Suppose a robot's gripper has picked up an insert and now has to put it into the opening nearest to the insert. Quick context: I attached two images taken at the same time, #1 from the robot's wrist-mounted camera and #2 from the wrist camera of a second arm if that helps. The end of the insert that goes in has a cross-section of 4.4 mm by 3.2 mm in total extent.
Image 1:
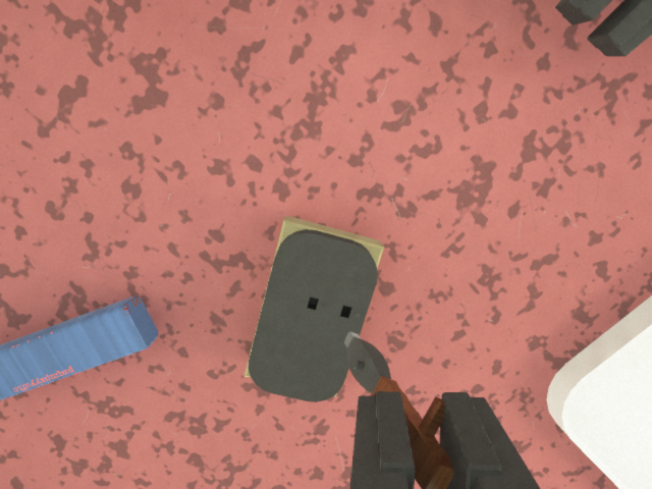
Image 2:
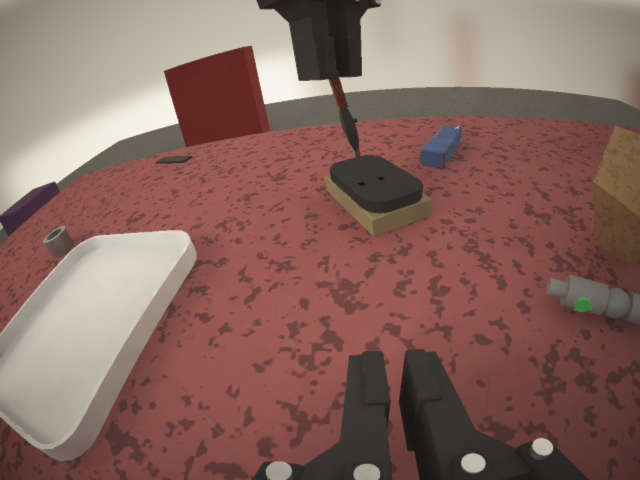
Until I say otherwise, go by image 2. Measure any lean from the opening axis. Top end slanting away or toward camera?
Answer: toward
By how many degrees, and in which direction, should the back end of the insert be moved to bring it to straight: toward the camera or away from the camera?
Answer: 7.7°, away from the camera
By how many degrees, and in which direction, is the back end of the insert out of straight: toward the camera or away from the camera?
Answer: 7.7°, toward the camera
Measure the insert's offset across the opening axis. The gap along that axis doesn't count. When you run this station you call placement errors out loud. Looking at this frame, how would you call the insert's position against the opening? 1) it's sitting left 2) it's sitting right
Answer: 1
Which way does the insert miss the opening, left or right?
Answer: left
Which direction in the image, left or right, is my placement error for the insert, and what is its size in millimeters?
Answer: Left, 0.8 mm
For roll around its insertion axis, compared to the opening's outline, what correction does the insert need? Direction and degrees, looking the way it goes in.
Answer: Counterclockwise 11.3°
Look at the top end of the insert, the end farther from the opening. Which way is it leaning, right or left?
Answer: Left
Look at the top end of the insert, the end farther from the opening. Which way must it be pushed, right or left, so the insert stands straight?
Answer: Right
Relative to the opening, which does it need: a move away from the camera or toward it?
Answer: toward
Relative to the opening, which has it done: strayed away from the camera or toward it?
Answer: away
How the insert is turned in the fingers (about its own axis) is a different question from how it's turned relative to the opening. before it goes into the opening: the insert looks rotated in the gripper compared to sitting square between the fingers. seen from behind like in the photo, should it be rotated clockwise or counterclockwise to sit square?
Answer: counterclockwise
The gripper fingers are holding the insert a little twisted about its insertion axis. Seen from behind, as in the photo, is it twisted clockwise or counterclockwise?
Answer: Clockwise
